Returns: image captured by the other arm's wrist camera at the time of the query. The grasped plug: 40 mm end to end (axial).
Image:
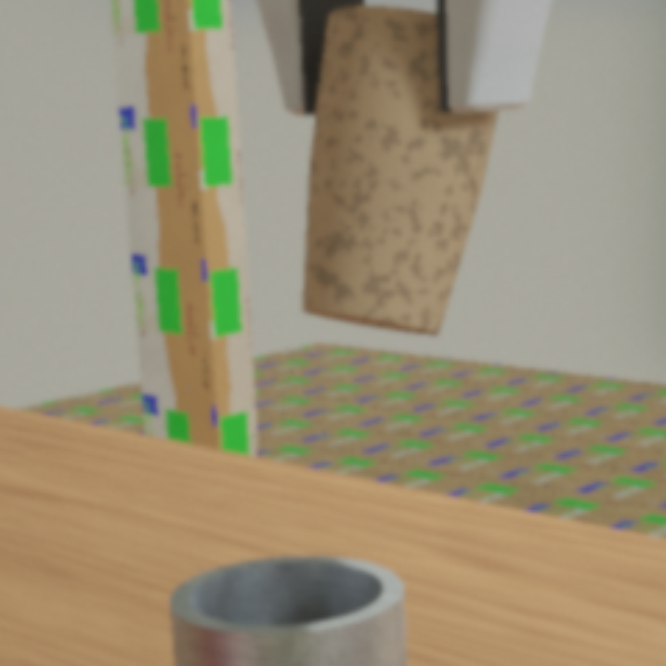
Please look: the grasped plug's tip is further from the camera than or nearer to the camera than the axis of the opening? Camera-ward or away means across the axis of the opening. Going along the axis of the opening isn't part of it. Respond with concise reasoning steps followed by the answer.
Leading end at (370, 322), opening at (286, 591)
Gap along the axis ≈ 29.5 mm
Pushed straight in, it lands at (378, 527)
Its miss has a component of 59.8 px further from the camera
Scale that way ≈ 2.28 px/mm
Offset = 59.8 / 2.28 = 26.2 mm
So: further
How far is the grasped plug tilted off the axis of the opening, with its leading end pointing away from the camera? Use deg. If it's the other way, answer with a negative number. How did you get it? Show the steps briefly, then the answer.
If it were straight, the grasped plug would be seen about 81° from end-on
It's seen about 93° from end-on
Its upper end leans 93 - 81 = 12° further from the camera, so its leading end points nearer to the camera
So: -12
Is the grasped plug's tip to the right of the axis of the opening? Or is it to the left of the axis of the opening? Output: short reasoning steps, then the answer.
Leading end at (370, 322), opening at (286, 591)
Gap along the axis ≈ 29.5 mm
Pushed straight in, it lands at (378, 527)
Its miss has a component of 94.5 px to the right
Scale that way ≈ 7.43 px/mm
Offset = 94.5 / 7.43 = 12.7 mm
So: right
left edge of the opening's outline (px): (189, 596)
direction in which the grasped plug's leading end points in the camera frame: [-0.17, 0.98, 0.04]
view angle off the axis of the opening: 71°
